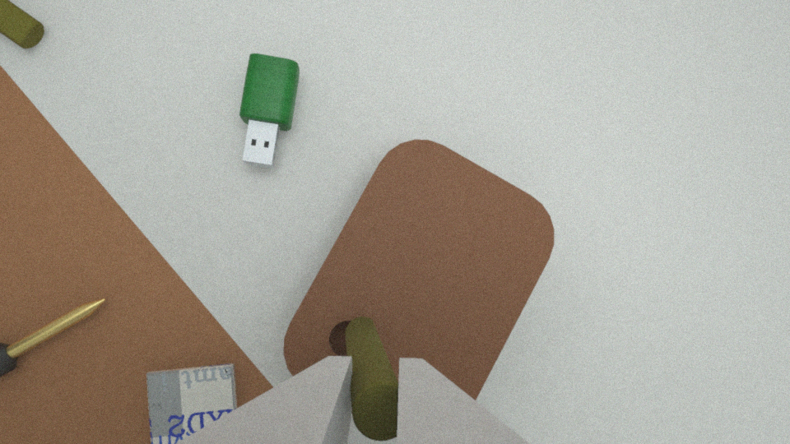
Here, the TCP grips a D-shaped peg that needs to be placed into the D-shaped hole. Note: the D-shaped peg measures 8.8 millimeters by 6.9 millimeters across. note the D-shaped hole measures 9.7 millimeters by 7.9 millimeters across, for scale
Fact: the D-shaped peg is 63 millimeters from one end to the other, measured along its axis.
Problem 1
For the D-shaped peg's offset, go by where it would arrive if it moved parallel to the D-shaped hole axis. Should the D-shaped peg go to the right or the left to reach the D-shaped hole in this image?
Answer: The left
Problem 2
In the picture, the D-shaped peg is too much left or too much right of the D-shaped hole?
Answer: Too much right
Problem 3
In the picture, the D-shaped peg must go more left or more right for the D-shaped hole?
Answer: More left
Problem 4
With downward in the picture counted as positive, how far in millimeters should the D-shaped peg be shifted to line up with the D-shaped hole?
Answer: +1.8 mm
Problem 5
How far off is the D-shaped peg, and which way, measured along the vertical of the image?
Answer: 1.8 mm toward the top
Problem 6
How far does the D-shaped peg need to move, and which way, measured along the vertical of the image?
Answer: 1.8 mm toward the bottom
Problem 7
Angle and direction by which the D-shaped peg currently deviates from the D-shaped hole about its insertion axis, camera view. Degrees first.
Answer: 28° counterclockwise
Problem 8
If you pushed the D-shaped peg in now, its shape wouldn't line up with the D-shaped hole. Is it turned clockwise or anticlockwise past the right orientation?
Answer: It's turned anticlockwise past it.
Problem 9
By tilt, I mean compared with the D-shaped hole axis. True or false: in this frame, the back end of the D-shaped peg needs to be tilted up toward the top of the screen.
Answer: True
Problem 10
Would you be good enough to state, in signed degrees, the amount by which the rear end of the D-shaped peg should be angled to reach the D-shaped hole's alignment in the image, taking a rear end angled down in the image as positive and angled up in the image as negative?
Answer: -2°
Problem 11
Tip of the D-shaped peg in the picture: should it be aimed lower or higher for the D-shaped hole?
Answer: lower
